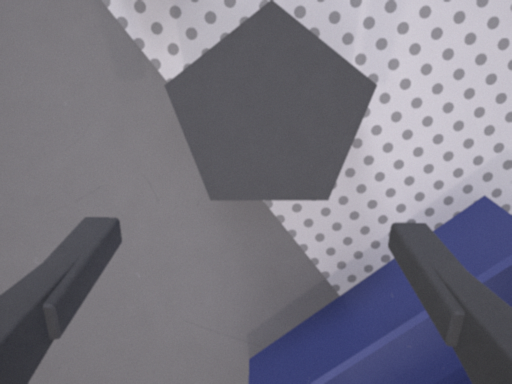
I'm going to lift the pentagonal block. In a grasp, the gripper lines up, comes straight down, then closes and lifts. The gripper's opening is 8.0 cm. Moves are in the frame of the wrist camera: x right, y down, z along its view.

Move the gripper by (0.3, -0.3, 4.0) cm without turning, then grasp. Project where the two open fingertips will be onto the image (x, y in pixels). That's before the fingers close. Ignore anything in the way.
(163, 212) and (364, 216)

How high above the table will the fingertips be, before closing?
2.7 cm

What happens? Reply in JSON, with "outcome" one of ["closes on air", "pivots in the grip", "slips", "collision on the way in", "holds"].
{"outcome": "closes on air"}

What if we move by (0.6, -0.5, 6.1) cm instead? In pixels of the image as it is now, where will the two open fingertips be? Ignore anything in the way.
(180, 205) and (358, 208)

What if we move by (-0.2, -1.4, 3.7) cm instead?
(149, 186) and (353, 190)

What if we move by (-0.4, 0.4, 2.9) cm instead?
(137, 233) and (351, 236)

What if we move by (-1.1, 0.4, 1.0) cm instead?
(98, 238) and (345, 243)

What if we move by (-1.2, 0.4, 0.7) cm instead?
(90, 240) and (343, 245)

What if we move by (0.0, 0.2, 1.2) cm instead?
(133, 232) and (376, 237)
